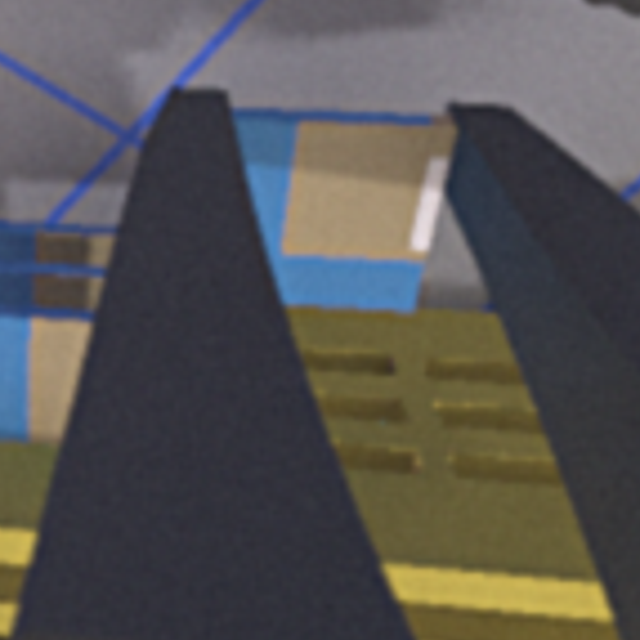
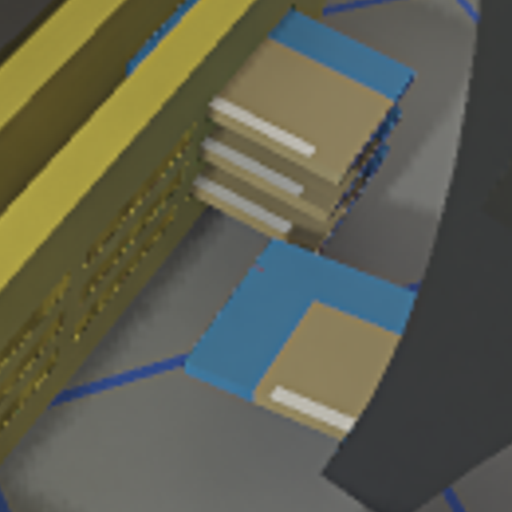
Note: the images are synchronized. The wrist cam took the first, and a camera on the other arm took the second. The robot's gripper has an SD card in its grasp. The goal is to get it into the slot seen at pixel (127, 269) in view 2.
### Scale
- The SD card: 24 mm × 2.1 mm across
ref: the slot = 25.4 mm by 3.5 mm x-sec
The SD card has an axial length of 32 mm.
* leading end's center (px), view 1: (310, 298)
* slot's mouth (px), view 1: (293, 357)
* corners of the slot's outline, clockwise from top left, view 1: (194, 340), (390, 354), (395, 375), (196, 360)
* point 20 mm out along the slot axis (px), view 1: (307, 238)
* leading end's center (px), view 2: (229, 302)
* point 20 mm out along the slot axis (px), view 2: (260, 344)
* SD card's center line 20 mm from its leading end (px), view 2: (374, 361)
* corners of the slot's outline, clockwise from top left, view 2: (177, 201), (173, 218), (73, 341), (76, 325)
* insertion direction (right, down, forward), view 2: [-0.81, -0.49, 0.31]
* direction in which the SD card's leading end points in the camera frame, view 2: [-0.81, -0.37, 0.45]
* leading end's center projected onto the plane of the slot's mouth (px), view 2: (130, 248)
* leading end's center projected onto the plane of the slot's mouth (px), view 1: (299, 385)
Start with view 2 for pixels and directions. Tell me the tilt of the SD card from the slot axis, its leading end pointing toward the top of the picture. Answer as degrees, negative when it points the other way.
-7
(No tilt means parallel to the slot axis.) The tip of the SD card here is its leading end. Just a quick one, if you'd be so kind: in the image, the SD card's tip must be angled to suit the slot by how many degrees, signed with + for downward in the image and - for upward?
-7°
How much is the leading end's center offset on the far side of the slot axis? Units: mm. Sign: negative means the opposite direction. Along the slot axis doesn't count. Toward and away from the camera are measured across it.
-3.8
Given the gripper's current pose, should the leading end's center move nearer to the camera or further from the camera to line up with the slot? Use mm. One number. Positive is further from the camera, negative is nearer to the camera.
3.8
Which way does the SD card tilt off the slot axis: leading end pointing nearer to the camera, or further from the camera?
further
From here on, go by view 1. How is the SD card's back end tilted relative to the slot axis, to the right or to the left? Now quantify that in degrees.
right, 1 degree
